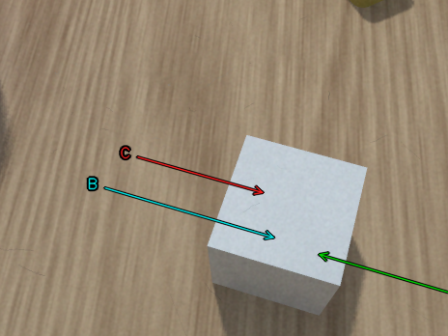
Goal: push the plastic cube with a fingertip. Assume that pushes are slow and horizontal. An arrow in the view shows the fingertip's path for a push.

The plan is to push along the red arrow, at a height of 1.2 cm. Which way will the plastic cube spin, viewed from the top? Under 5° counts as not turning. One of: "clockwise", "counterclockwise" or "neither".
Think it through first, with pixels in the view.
The push goes from (137, 157) to (262, 192).
In the view, it goes mostly right.
The center of mass is at (284, 229). Projected to the push's height, it's at (282, 237).
The push's line passes above the center of mass.
Pushing right, above the center of mass, turns it clockwise.
Answer: clockwise
